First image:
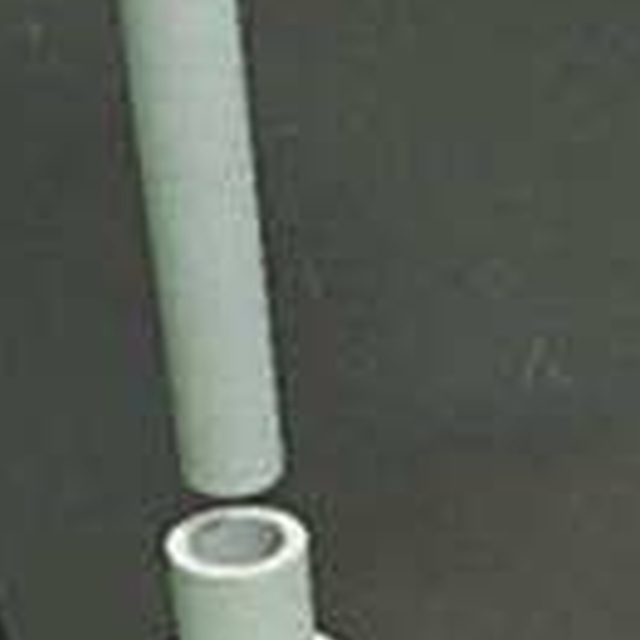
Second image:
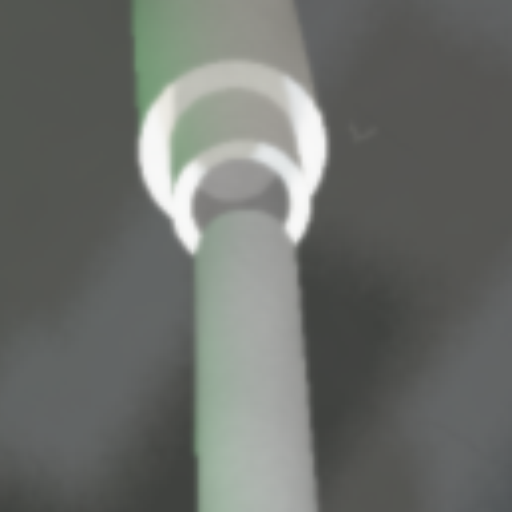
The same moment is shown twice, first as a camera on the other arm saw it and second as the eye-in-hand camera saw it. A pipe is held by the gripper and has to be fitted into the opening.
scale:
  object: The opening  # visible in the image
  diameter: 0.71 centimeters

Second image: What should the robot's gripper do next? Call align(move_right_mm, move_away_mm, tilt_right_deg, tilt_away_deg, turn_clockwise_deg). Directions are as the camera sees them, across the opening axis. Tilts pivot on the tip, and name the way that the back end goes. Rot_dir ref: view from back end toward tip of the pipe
align(0.2, -1.0, 2, -5, 0)
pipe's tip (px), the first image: [232, 467]
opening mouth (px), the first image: [237, 541]
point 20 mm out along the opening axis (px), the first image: [209, 285]
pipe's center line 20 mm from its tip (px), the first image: [202, 212]
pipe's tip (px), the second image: [245, 255]
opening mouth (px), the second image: [240, 206]
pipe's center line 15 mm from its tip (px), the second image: [250, 363]
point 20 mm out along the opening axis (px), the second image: [257, 320]
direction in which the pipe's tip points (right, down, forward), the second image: [0.00, -0.56, 0.83]
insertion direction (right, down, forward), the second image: [-0.03, -0.49, 0.87]
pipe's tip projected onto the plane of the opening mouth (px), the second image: [240, 219]
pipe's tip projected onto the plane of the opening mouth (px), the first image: [240, 548]
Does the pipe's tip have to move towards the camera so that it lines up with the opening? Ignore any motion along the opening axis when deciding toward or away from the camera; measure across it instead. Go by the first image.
no
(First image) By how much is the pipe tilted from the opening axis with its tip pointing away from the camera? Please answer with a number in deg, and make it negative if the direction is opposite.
5.1
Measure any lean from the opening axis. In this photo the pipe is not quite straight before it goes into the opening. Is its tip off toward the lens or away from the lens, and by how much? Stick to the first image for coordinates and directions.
Away from the lens, 5.1°
